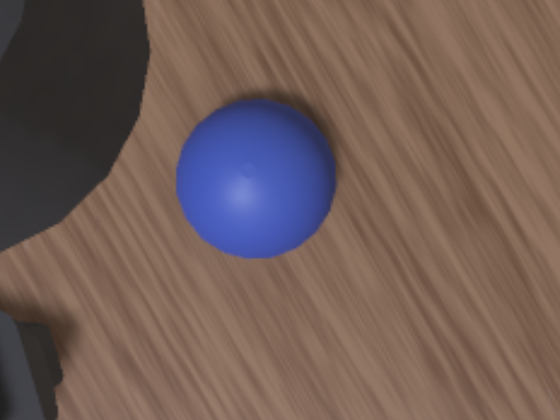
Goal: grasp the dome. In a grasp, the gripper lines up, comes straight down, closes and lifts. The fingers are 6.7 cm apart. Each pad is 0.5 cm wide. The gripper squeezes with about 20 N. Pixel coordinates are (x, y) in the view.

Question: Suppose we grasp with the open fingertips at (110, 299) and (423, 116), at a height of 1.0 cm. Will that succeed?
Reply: No.
